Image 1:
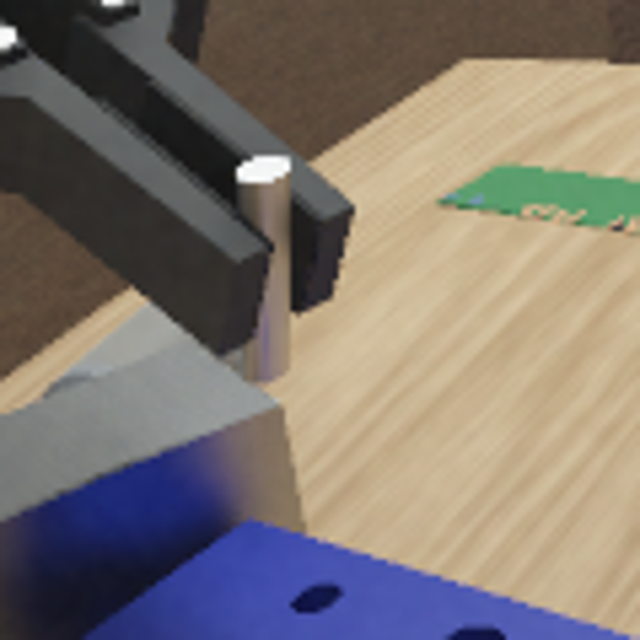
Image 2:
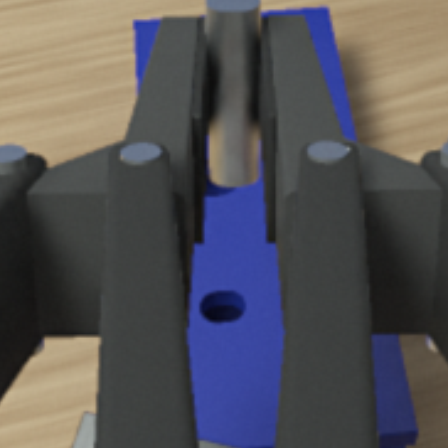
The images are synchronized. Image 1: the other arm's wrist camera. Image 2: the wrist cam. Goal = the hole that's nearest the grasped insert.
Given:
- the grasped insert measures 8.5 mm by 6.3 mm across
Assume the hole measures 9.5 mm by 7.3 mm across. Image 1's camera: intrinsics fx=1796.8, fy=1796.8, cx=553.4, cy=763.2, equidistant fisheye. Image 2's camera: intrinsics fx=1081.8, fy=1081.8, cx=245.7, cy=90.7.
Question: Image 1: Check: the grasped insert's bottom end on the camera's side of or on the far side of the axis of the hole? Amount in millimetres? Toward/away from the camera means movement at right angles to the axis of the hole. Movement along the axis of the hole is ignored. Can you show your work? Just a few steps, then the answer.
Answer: Image 1: lower end at (264, 370), hole at (316, 598)
Image 2: lower end at (234, 174), hole at (222, 306)
Let g be the gap along the axis, d the offset away from image 1's camera, and s the offset to the right in image 1
s ≈ -1.2 mm
In image 1 it looks 35.8 mm out along the axis: 0.85 g + 0.53 d = 35.8
In image 2 it looks 22.2 mm out along the axis: 0.48 g - 0.68 d + 0.55 s = 22.2
Solving: g = 43.8 mm, d = -2.7 mm
Answer: 2.7 mm to the camera's side
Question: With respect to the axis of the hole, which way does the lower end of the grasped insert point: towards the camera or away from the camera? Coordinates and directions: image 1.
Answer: Away
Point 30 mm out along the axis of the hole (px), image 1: (285, 440)
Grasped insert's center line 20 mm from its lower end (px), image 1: (263, 258)
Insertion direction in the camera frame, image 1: [0.09, 0.78, 0.62]
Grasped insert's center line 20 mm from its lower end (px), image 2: (233, 79)
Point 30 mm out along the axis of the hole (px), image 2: (220, 226)
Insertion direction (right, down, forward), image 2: [0.00, 0.64, 0.77]
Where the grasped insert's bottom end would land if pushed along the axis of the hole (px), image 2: (235, 299)
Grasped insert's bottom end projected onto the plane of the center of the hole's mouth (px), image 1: (311, 608)
